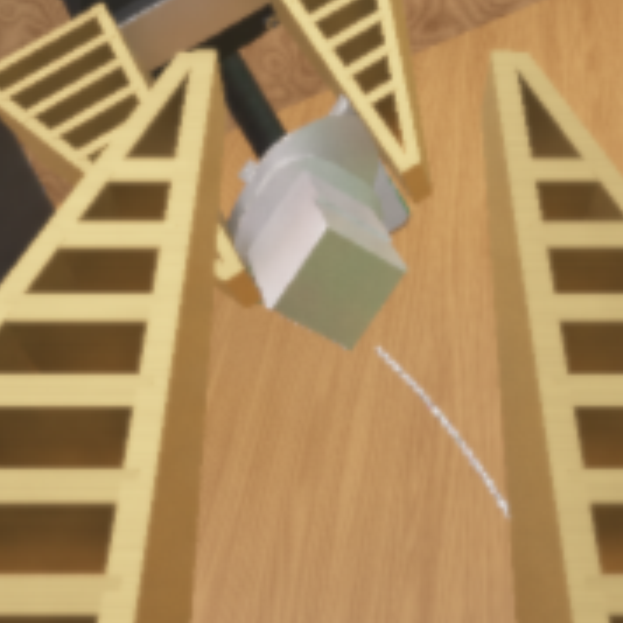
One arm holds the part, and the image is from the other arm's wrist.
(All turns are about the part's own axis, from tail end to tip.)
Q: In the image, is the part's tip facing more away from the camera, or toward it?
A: Toward
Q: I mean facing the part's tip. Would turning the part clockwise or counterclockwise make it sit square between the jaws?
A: Clockwise
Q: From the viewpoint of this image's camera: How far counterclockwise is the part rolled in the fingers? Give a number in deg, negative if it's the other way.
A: 27
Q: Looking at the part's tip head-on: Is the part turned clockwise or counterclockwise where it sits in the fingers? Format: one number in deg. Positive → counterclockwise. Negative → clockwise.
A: 27
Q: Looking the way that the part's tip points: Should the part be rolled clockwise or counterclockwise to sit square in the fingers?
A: Counterclockwise
